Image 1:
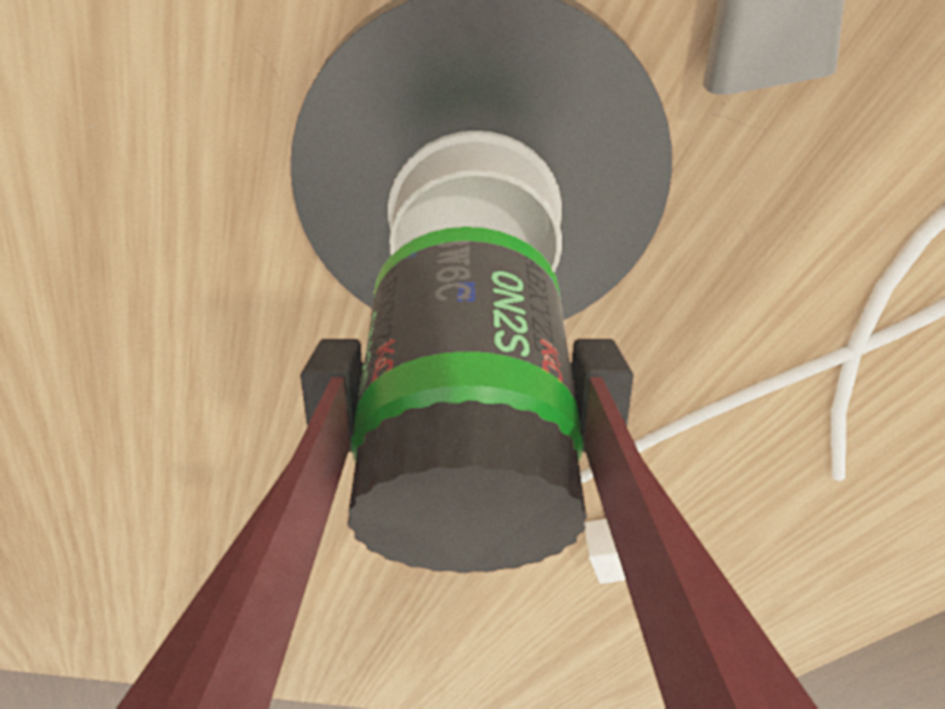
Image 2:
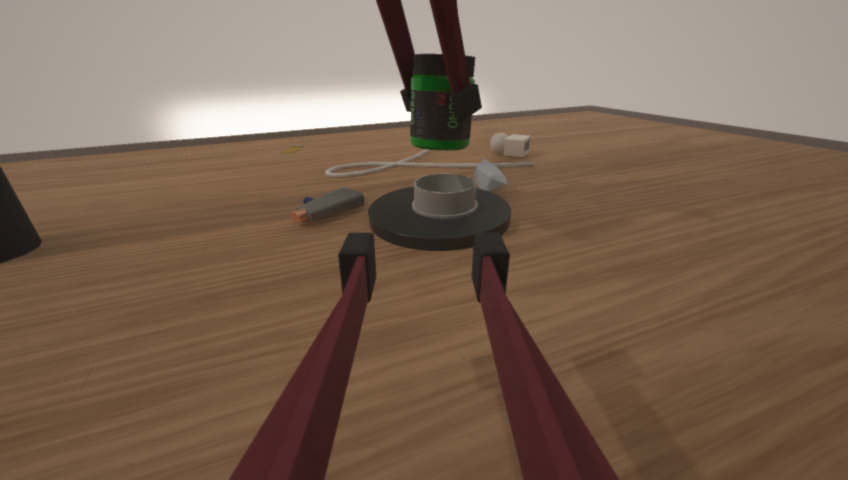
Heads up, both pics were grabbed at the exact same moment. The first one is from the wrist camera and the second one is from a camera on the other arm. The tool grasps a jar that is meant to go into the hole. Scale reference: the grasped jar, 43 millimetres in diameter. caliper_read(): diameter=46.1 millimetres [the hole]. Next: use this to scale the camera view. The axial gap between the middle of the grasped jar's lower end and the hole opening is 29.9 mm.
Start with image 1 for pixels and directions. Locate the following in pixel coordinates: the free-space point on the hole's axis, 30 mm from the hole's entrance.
(476, 320)
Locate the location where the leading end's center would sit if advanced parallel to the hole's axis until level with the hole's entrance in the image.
(466, 227)
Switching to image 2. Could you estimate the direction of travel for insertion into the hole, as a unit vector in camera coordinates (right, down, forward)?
[0.02, 0.89, 0.45]
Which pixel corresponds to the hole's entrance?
(444, 182)
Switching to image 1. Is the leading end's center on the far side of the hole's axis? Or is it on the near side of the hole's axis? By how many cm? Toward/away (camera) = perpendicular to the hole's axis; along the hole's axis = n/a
Near side, 0.78 cm
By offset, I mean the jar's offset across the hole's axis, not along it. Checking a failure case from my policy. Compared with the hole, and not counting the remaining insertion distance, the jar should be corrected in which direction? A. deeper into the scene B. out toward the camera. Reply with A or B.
A
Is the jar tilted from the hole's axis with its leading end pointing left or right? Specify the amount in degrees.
0°
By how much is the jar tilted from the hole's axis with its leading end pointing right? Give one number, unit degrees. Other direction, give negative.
0
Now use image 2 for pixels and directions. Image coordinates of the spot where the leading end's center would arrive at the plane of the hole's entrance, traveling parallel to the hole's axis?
(439, 185)
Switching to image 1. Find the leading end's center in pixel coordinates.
(466, 295)
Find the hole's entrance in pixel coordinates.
(475, 251)
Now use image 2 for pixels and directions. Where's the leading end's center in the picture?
(439, 145)
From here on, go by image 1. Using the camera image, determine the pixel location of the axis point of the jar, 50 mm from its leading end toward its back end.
(467, 484)
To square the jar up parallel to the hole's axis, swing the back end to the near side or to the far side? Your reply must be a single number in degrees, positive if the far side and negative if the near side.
-5
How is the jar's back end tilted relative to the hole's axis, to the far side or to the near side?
Far side
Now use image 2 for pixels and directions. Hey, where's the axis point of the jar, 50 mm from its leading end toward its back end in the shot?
(443, 69)
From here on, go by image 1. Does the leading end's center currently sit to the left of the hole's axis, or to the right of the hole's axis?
Left
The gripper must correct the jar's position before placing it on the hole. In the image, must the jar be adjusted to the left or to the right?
To the right
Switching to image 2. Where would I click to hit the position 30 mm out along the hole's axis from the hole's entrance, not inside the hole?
(444, 143)
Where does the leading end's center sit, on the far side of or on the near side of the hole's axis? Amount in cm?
Near side, 0.71 cm
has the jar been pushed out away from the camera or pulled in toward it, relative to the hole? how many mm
pulled in toward the camera, 7.1 mm
